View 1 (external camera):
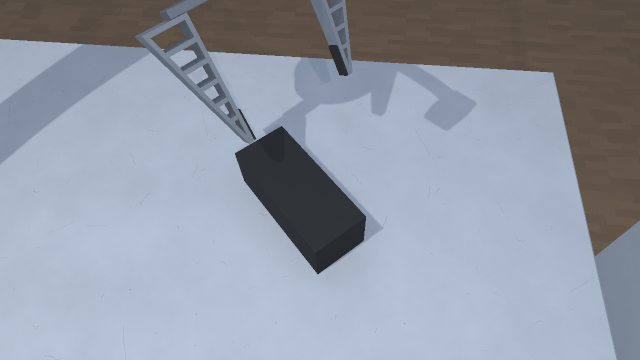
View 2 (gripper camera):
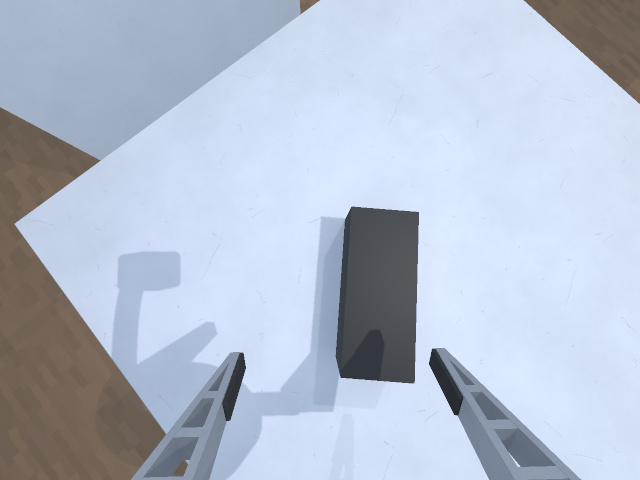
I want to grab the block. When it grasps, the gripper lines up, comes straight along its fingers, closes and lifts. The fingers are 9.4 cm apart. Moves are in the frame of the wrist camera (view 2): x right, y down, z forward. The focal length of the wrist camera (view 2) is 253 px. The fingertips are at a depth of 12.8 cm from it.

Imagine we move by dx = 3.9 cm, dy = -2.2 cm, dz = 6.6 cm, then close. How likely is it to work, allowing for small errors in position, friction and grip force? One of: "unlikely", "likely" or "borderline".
likely

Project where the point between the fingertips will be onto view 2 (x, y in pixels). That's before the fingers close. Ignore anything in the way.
(383, 289)

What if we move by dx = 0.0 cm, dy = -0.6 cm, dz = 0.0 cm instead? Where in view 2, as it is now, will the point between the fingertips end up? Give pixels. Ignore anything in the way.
(337, 346)

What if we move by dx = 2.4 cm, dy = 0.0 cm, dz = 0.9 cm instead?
(380, 350)
